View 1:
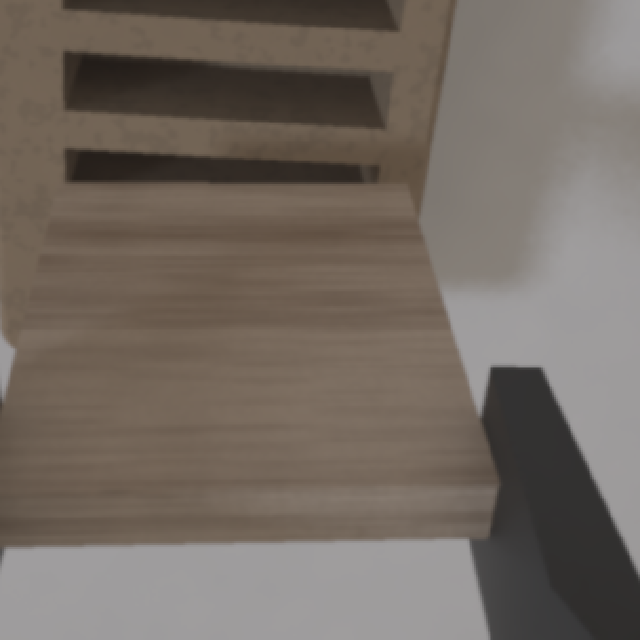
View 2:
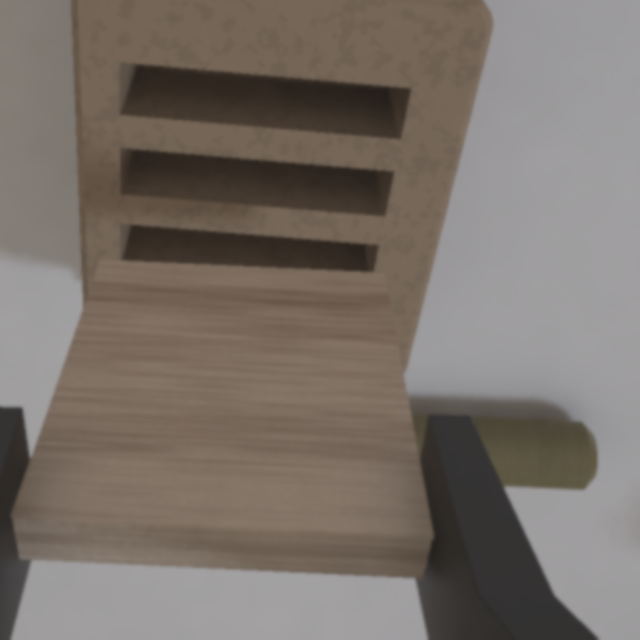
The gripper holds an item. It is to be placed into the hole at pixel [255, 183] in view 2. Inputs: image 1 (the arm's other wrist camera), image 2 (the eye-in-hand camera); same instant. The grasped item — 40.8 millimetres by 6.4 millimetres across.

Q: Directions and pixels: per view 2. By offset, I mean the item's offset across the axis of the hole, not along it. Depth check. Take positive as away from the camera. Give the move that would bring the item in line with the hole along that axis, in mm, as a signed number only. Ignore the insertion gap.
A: -6.8
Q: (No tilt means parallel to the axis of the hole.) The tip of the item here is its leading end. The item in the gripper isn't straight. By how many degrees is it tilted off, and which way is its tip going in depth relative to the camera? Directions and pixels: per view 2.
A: 2°, tip away from the camera
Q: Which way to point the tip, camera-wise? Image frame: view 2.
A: Toward the camera.
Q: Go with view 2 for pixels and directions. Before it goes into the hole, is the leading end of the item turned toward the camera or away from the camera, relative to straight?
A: away
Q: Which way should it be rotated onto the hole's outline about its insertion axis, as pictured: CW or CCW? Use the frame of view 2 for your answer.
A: CW
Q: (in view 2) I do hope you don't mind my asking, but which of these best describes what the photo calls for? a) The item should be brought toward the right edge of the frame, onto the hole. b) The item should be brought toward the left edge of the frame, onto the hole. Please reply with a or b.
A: a
